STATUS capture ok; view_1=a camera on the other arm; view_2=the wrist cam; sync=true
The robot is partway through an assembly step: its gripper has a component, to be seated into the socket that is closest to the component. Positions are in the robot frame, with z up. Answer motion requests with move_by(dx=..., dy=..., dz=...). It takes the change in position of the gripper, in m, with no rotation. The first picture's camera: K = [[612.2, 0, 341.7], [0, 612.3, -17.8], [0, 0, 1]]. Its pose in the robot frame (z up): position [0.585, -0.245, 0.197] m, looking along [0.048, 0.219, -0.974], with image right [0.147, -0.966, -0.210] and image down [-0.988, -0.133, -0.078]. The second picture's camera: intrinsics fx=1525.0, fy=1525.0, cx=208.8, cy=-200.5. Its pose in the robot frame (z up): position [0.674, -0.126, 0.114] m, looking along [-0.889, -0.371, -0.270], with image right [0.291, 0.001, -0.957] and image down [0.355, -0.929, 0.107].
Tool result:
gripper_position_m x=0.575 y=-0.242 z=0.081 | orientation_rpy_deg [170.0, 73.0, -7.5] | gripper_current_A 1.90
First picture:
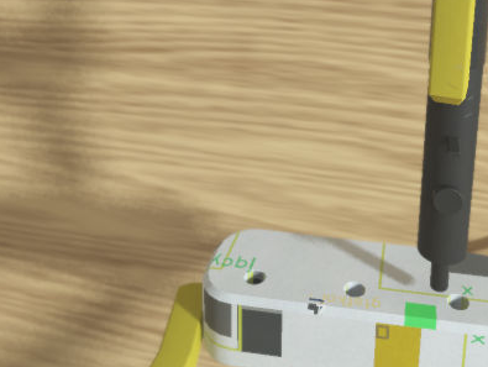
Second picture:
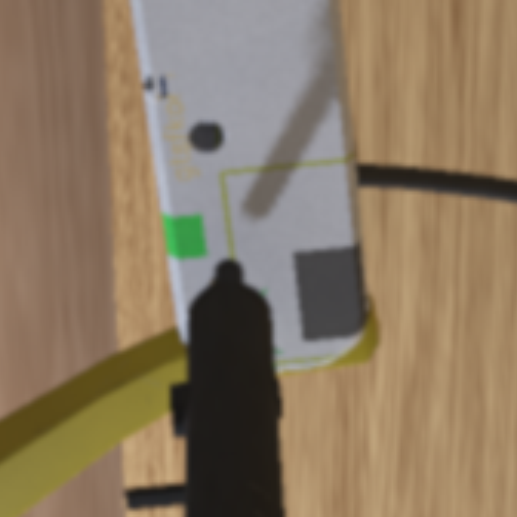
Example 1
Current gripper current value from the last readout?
1.90 A
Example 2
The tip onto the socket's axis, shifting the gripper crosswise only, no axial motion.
move_by(dx=0.000, dy=-0.004, dz=0.000)
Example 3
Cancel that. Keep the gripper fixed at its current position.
move_by(dx=0.000, dy=0.000, dz=0.000)
